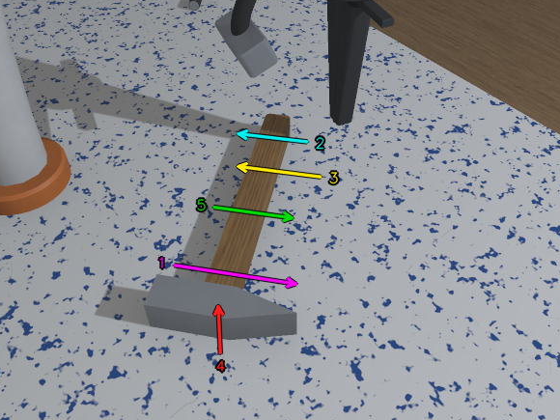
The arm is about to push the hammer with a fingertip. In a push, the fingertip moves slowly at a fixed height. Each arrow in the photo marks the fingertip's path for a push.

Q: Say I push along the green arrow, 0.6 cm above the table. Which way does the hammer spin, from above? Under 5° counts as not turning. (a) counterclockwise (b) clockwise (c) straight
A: b
